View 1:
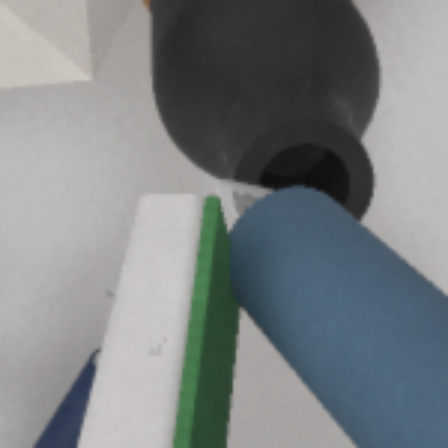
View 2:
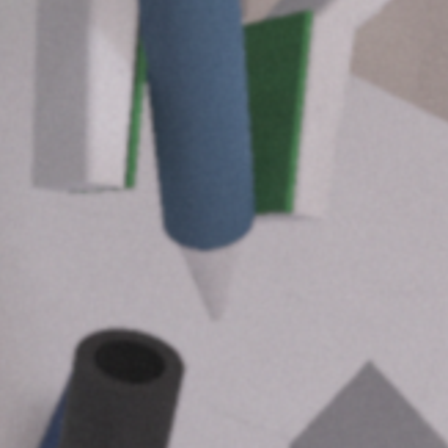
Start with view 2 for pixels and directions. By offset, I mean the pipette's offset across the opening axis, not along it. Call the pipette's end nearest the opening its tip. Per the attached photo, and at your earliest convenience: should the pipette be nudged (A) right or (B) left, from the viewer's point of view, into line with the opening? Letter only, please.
B

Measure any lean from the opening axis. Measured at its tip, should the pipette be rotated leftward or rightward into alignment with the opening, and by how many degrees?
Leftward, 13.7°

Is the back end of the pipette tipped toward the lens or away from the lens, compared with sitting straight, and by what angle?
Toward the lens, 8.2°

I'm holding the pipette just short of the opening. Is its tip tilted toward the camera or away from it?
Away from the camera.

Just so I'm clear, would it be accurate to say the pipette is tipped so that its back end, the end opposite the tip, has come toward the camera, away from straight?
Yes
